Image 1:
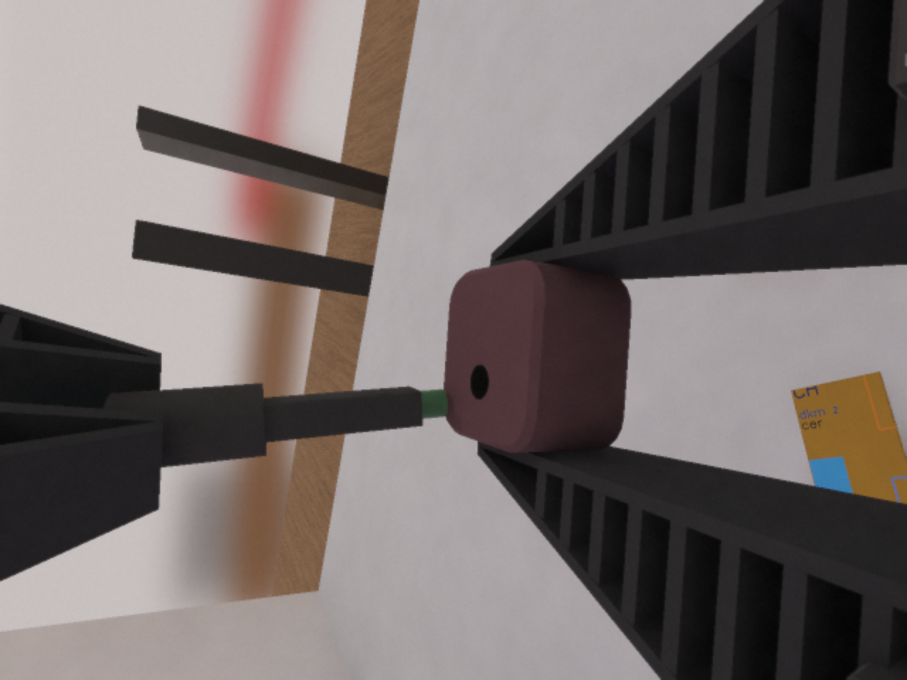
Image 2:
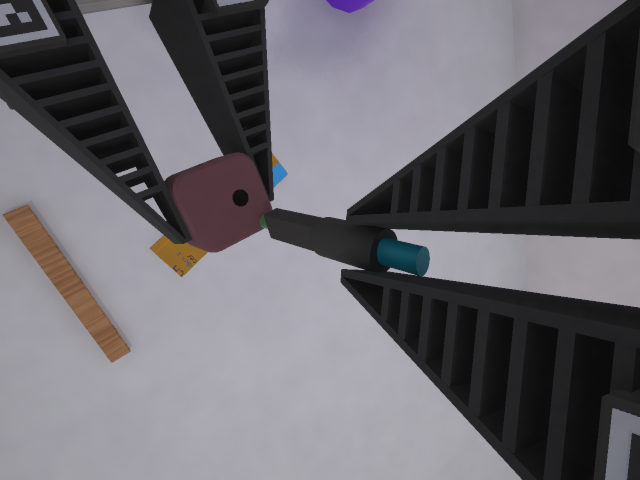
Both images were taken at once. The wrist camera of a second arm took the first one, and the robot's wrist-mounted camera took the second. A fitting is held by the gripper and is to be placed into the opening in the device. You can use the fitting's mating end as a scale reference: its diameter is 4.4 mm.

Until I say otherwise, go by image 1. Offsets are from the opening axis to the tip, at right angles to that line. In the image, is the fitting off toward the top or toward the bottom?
Bottom

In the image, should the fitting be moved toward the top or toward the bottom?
Top

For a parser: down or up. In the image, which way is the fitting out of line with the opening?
down

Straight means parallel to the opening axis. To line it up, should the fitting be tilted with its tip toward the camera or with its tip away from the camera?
Tilt it 10° with its tip away from the camera.

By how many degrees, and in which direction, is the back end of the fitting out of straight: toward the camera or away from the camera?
10°, away from the camera

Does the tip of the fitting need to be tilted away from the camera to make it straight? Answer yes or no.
yes

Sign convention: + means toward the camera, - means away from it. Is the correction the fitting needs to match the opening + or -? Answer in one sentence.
The correction is +.

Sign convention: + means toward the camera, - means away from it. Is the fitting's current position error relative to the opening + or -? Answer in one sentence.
The error is -.

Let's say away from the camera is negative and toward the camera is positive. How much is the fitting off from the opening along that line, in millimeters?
-9.7 mm

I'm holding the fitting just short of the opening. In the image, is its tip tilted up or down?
Up
